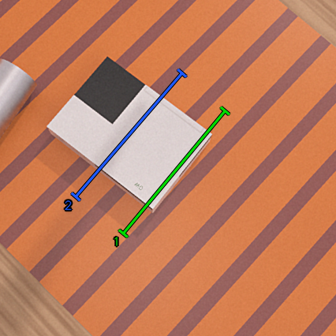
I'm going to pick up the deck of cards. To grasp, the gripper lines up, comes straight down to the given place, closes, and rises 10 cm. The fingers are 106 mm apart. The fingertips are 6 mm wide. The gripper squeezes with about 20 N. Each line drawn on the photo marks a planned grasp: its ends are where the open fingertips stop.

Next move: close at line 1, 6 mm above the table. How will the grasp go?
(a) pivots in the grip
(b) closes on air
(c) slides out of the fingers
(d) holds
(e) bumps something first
d
